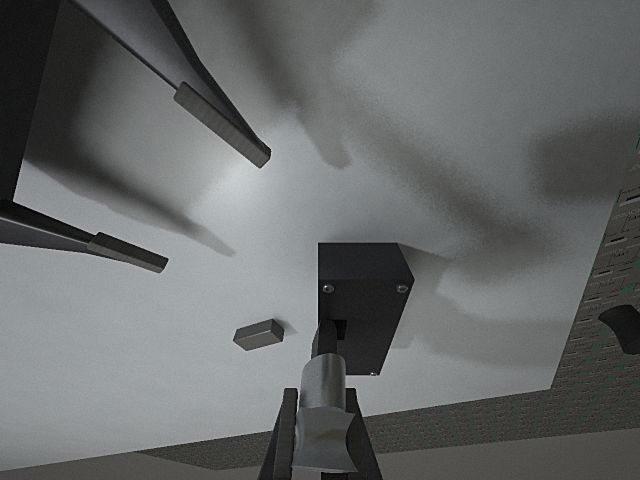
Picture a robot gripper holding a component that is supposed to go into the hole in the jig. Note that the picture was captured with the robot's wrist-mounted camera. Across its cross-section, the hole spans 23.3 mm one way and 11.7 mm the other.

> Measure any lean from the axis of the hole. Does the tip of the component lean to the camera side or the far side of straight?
It leans to the camera side, by 5°.

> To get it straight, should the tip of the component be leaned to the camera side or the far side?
Lean it 5° to the far side.

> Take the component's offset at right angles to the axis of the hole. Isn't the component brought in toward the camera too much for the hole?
Yes

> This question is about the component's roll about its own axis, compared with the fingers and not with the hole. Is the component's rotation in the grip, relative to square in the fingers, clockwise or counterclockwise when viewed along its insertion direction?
Clockwise

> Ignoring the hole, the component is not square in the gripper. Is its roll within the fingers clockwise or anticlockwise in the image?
Clockwise

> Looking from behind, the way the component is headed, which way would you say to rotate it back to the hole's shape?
Counterclockwise.

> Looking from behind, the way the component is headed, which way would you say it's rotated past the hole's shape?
Clockwise.

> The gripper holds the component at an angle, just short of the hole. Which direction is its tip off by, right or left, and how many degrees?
Right, 4 degrees

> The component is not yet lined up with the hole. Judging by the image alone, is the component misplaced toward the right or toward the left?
Toward the left

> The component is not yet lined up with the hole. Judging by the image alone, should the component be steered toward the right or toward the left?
Toward the right

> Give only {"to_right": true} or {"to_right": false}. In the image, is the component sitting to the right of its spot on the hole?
{"to_right": false}
